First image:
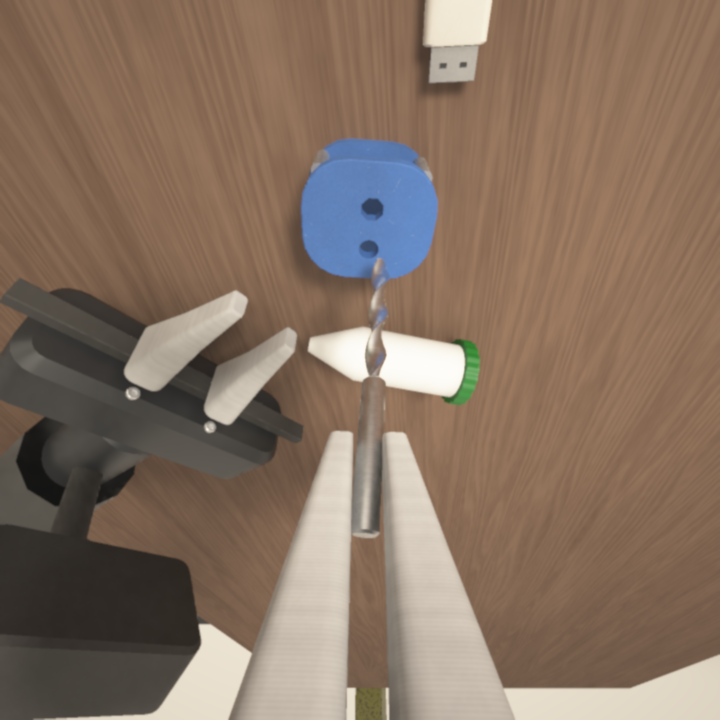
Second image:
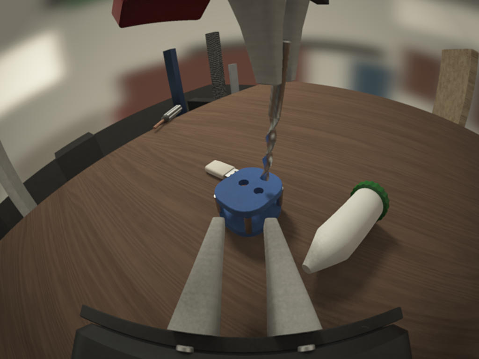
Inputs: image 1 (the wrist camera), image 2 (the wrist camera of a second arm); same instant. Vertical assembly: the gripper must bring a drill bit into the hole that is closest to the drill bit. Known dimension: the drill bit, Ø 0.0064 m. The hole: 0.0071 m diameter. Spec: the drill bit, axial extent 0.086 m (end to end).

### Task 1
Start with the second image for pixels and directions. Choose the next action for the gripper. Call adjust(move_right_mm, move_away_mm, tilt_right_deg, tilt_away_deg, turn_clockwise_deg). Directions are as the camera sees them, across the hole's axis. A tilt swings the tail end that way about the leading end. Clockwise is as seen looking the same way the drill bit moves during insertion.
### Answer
adjust(-4.0, -2.5, -7, 10, 0)
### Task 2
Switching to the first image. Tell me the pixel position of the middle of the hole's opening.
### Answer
[368, 249]
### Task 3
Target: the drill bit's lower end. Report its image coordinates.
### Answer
[381, 264]
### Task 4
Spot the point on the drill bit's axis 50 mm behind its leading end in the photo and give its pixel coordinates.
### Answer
[373, 389]
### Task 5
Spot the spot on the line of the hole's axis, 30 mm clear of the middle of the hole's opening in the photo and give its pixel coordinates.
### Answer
[369, 295]
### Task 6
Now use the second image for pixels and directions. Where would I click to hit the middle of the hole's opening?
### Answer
[258, 190]
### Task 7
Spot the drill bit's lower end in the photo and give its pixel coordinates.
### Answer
[264, 179]
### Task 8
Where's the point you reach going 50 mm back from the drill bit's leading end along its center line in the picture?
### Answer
[274, 111]
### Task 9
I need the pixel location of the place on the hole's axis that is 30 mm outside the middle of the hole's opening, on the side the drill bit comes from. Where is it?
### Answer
[256, 152]
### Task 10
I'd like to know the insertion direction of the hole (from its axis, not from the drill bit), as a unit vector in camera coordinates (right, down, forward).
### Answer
[0.09, 0.79, 0.61]
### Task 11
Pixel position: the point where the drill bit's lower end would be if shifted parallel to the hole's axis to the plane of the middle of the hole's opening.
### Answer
[264, 188]
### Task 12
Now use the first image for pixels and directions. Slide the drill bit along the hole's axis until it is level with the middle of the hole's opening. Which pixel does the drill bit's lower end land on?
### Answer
[380, 253]
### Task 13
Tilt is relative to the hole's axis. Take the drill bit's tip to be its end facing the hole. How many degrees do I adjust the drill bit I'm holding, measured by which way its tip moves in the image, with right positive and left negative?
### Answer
-5°
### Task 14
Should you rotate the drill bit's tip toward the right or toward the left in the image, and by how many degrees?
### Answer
Toward the left, 5°
